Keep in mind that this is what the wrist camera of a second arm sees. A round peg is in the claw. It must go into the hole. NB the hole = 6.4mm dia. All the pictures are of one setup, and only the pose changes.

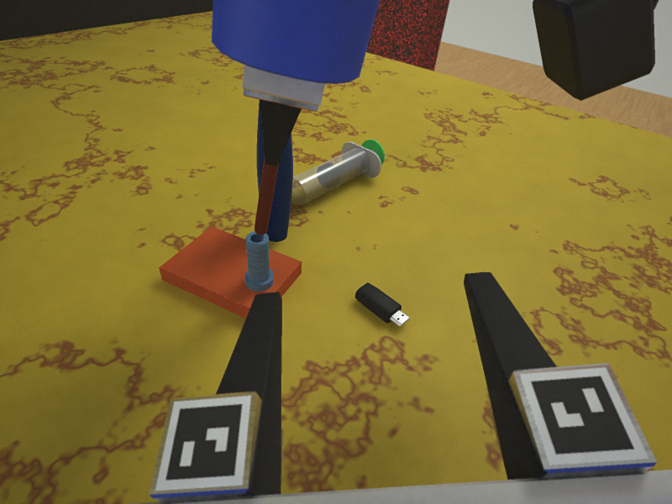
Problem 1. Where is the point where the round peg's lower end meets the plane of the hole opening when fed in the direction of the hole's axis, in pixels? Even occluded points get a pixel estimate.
x=260, y=241

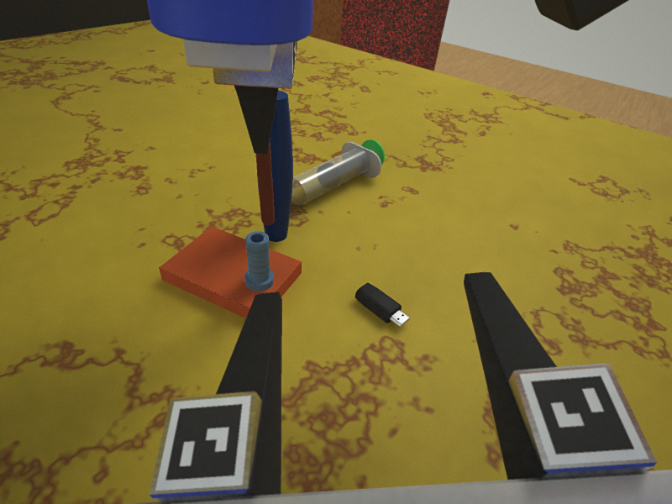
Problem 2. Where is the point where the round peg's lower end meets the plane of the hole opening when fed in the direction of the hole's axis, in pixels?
x=268, y=237

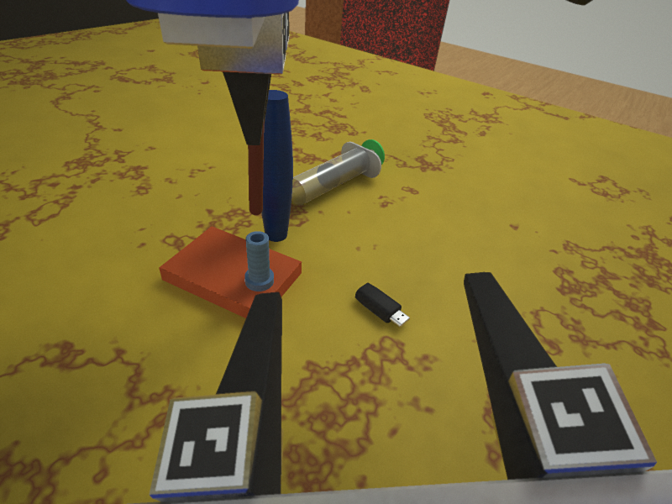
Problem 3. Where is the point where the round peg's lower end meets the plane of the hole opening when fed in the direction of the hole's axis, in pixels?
x=257, y=237

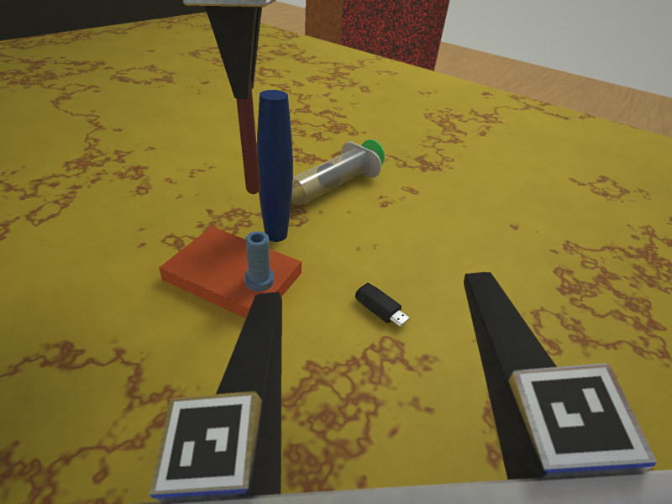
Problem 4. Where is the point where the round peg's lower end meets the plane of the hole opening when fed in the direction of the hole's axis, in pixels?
x=256, y=241

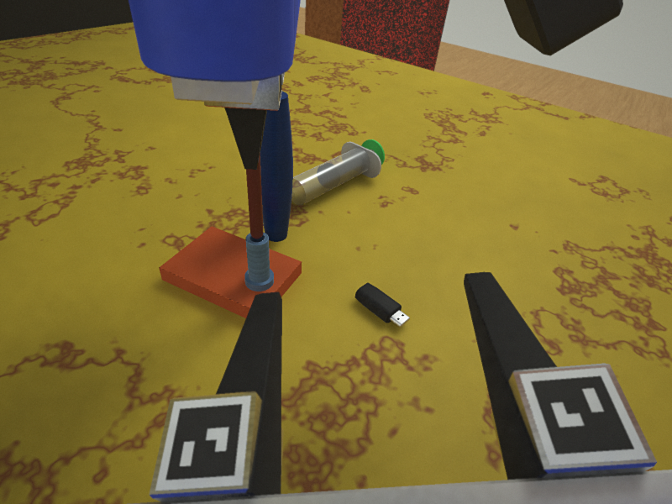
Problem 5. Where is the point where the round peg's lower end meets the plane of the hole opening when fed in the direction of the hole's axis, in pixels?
x=257, y=237

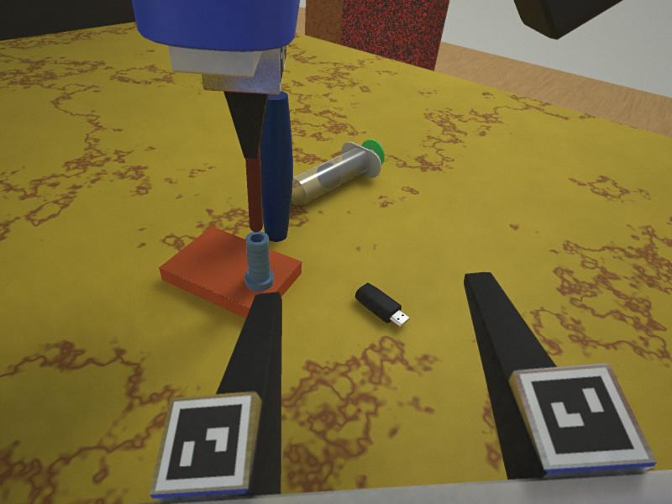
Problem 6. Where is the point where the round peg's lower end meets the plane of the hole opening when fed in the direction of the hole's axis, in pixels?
x=256, y=239

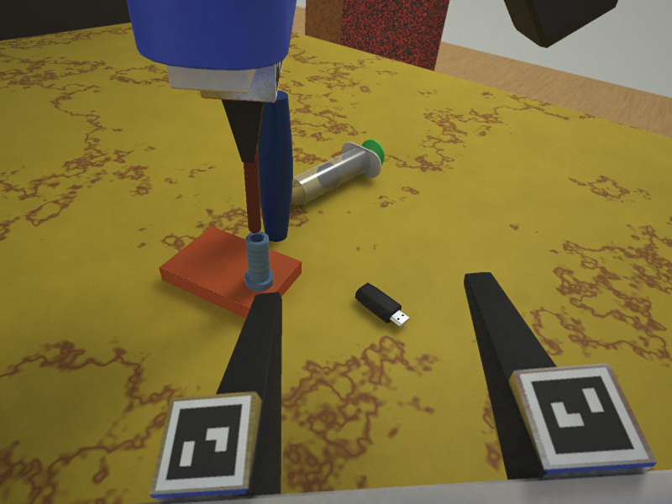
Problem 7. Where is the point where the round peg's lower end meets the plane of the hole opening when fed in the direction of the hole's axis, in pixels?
x=255, y=235

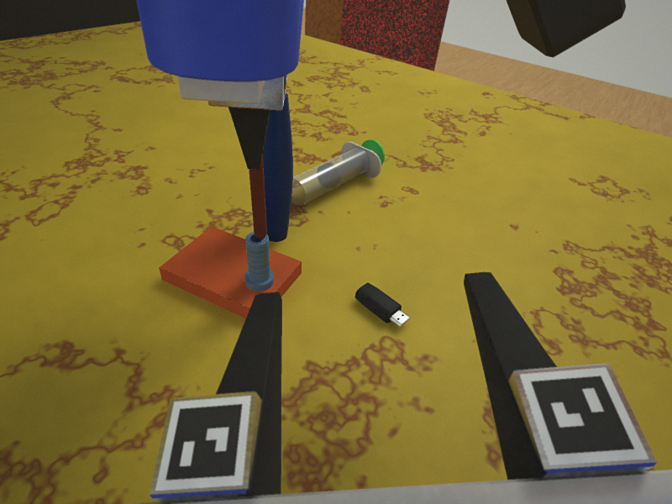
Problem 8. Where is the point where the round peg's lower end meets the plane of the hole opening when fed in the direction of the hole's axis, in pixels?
x=260, y=237
